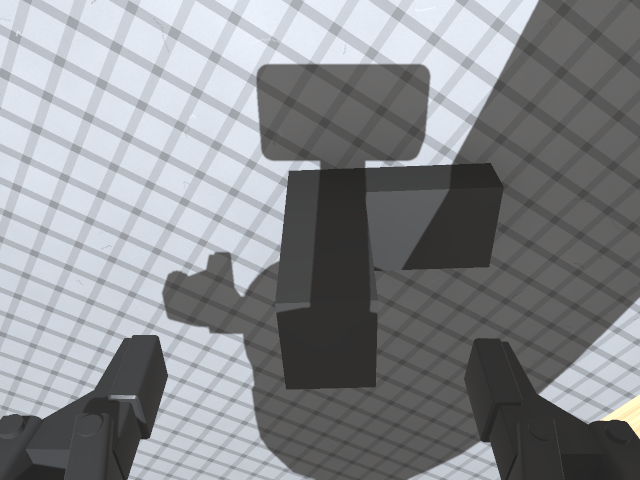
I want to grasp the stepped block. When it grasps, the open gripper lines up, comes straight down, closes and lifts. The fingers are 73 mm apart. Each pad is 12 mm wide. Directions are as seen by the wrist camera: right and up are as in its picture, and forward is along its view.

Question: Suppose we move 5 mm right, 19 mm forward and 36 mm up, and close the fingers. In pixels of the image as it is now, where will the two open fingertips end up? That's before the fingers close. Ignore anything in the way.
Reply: [203, 210] and [467, 213]

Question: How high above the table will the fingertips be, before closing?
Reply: 51 mm

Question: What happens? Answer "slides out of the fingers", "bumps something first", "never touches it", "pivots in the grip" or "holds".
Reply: never touches it
